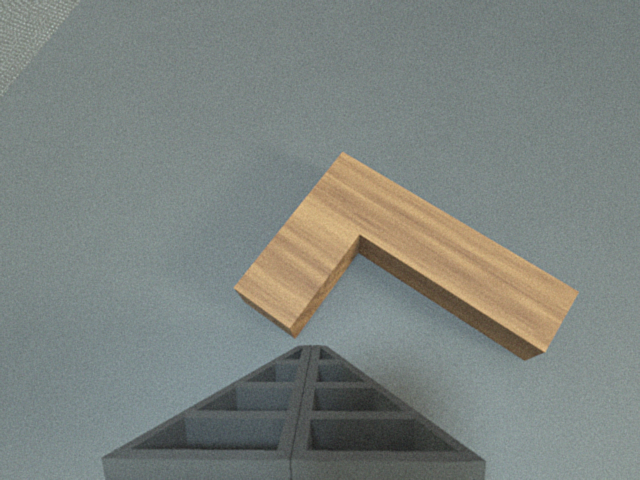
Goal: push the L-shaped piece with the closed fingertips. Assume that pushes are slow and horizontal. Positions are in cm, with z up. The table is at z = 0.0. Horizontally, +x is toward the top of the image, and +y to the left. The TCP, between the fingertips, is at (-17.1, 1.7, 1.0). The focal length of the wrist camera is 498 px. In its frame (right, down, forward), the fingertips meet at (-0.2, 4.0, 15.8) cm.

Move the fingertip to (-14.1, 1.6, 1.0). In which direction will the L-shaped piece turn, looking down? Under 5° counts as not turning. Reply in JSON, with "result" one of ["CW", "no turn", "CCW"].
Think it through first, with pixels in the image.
The push goes from (312, 365) to (313, 274).
In the image, it goes mostly up.
The center of mass is at (391, 257).
The push's line passes left of the center of mass.
Pushing up, left of the center of mass, turns it clockwise.
Answer: {"result": "CW"}

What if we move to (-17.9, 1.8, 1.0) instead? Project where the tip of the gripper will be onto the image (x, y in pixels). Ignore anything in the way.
(306, 393)

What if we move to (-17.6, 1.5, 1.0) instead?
(316, 383)

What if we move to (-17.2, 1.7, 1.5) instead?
(311, 367)
